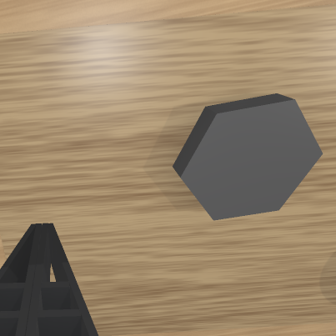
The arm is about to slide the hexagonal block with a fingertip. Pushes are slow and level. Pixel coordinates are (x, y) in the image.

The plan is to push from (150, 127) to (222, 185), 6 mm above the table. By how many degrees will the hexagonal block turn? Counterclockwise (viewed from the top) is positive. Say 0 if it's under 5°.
36
